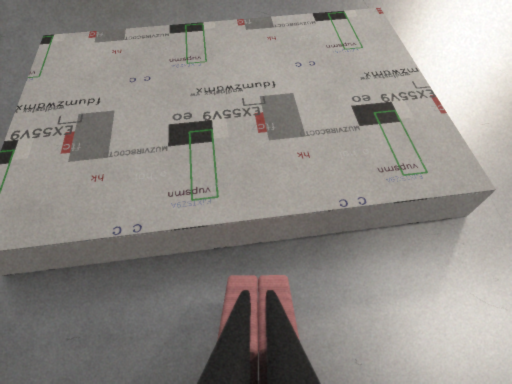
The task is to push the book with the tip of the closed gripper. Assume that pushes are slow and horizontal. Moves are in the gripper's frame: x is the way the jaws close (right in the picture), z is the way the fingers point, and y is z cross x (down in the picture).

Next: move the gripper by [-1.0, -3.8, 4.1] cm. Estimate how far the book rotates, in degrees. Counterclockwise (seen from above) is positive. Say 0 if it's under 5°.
0

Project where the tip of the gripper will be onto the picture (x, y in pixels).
[233, 167]
